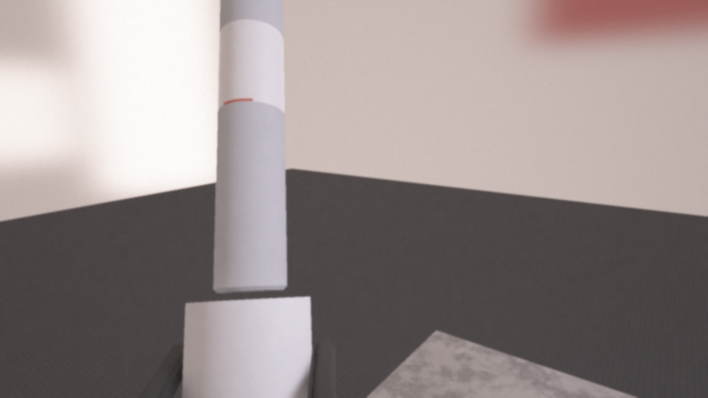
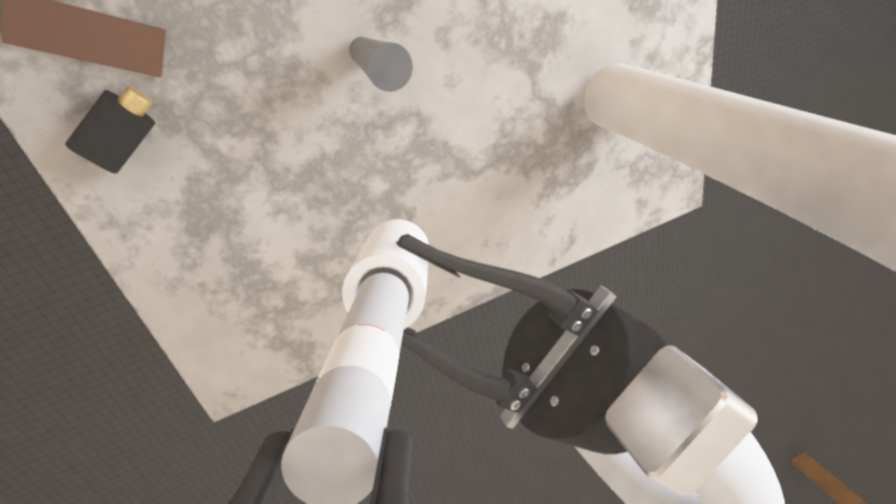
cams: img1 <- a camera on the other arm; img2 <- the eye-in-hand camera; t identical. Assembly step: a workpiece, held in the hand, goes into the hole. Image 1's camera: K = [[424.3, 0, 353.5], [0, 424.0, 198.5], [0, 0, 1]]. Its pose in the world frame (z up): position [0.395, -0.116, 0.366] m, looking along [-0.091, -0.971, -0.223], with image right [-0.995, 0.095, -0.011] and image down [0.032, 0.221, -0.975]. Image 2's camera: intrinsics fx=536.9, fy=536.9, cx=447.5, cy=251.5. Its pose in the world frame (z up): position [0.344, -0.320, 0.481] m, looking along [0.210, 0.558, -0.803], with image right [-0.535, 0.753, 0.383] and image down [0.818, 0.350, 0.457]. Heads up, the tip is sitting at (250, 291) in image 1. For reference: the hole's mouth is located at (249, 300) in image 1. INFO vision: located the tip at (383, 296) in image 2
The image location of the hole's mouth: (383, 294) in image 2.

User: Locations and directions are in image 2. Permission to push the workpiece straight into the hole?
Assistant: Yes. It's lined up and straight, so guide it straight in.
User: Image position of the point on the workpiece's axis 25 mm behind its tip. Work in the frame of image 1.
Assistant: (251, 198)
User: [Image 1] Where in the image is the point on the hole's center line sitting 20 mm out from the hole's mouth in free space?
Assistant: (250, 224)
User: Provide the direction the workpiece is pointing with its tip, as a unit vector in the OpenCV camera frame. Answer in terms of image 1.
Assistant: [0.05, 0.97, -0.23]
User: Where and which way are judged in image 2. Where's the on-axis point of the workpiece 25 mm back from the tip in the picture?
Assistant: (375, 321)
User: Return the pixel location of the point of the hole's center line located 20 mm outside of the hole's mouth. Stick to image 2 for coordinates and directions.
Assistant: (377, 314)
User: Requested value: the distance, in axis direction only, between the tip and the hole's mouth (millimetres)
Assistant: 2.2 mm
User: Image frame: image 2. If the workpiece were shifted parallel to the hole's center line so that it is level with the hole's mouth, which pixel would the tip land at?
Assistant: (384, 294)
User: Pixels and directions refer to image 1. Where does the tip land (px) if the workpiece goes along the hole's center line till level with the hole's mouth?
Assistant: (250, 300)
